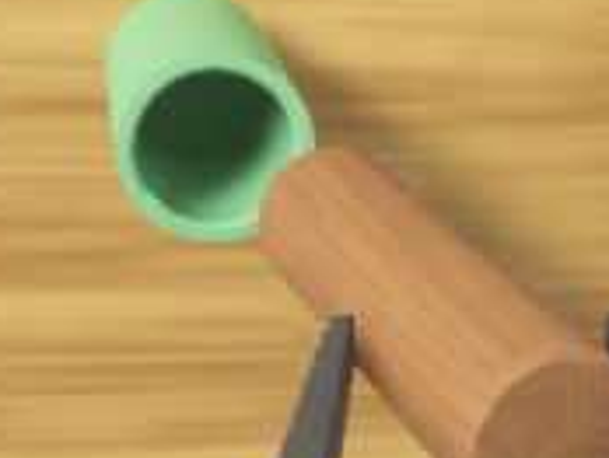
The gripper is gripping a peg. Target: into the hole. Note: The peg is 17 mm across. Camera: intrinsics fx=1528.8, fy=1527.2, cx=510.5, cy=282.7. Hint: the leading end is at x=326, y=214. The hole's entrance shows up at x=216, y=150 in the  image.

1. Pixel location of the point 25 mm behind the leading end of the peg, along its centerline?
x=402, y=290
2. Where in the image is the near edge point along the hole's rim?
x=186, y=77
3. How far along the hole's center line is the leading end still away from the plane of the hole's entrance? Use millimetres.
2.5 mm
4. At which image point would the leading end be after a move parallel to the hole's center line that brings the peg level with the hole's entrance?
x=323, y=207
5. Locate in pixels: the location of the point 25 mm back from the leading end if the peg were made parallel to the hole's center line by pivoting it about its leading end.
x=366, y=295
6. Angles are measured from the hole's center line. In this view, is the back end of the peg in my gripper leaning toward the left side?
No
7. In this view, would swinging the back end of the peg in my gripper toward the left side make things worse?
No
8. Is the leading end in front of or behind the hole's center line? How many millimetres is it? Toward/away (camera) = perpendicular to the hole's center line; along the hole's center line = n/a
11.2 mm behind
